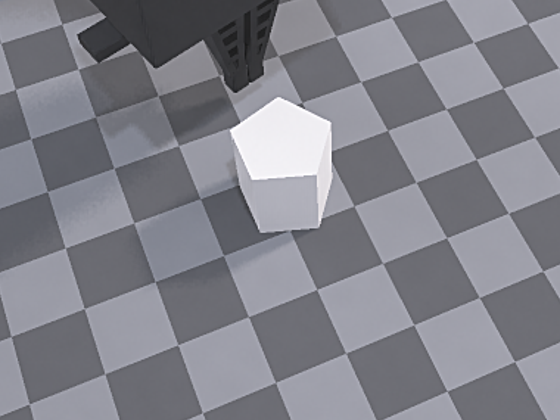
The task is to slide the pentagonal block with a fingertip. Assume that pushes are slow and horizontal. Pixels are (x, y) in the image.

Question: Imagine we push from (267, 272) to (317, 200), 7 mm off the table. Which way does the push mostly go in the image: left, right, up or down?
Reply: up

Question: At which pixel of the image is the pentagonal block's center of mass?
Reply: (284, 169)

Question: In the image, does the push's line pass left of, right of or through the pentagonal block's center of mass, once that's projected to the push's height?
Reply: Right of it

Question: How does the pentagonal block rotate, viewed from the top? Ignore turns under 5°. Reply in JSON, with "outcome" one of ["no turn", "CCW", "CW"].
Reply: {"outcome": "CCW"}
